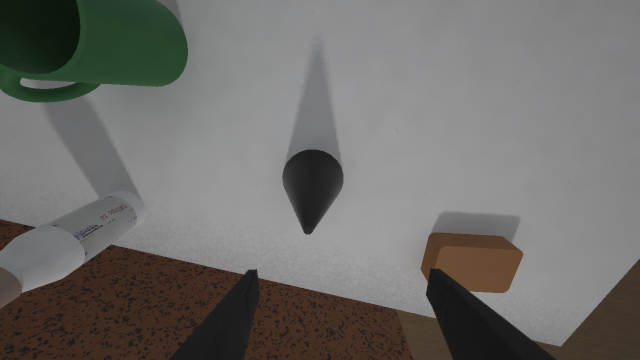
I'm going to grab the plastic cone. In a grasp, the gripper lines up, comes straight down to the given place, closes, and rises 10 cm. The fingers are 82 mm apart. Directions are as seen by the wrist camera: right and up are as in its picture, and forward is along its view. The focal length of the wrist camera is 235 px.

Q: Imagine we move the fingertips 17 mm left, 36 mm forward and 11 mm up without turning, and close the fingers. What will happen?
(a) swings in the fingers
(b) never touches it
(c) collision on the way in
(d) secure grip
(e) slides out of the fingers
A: b

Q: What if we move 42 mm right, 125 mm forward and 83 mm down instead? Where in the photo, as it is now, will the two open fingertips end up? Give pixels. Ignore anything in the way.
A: [332, 310] and [413, 310]

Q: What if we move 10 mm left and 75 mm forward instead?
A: [270, 241] and [372, 241]

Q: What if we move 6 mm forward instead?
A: [261, 277] and [422, 276]

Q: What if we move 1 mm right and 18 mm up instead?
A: [259, 245] and [428, 244]

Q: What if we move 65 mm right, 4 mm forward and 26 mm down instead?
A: [389, 330] and [553, 329]

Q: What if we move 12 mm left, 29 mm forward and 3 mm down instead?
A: [251, 266] and [386, 265]

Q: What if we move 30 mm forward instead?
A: [271, 261] and [405, 260]
